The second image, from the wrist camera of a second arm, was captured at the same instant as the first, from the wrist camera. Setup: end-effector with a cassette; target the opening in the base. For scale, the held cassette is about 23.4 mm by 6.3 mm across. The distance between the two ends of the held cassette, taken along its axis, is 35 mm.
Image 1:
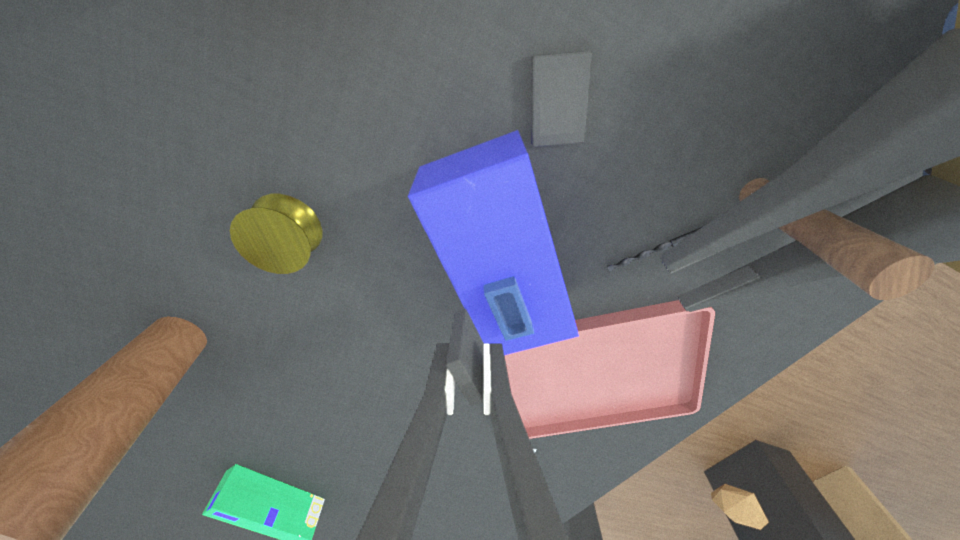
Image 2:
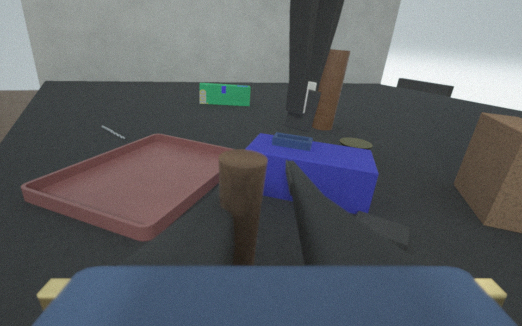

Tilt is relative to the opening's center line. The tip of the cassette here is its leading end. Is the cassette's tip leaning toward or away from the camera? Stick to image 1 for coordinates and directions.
It's leaning away from the camera.
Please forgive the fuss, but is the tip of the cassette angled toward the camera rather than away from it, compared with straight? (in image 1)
No
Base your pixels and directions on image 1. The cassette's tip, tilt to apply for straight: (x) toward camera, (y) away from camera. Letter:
x
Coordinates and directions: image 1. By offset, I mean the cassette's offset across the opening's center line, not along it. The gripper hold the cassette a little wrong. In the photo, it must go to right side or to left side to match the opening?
Right side
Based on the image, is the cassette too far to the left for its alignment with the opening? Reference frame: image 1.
Yes
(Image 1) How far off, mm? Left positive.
19.2 mm
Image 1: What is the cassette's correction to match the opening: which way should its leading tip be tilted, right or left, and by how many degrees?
Left, 2 degrees
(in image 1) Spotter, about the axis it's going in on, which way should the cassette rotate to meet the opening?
Clockwise
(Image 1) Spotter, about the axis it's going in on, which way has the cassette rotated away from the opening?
Counterclockwise
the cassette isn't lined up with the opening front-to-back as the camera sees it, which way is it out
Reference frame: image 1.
back, away from the camera
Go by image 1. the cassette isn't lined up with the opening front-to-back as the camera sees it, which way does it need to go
forward, toward the camera
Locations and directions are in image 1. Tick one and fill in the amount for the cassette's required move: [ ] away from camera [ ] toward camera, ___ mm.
Toward camera, 5.1 mm
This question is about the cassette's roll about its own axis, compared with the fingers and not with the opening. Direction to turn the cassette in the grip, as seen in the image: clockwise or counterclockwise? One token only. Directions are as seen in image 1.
clockwise
